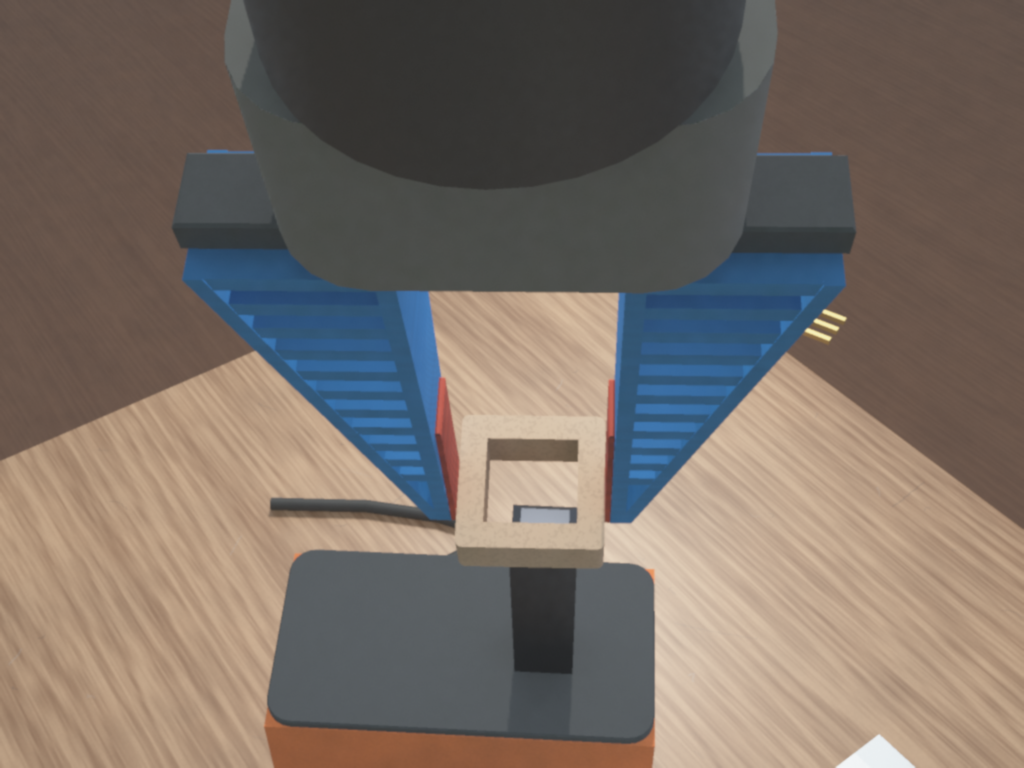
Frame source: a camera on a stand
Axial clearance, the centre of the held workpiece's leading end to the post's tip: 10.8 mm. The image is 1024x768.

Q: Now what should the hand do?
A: Swing the held workpiece's tail end 6° away from the camera, pivoting on its leading end. Shift the held workpiece 2.4 mm right. Then guide it straight on.
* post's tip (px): (544, 530)
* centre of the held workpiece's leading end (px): (532, 501)
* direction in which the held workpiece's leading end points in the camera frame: [0.04, 0.50, 0.87]
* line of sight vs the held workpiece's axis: 25°
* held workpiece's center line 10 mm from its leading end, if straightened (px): (532, 476)
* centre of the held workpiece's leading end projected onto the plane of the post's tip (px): (533, 526)
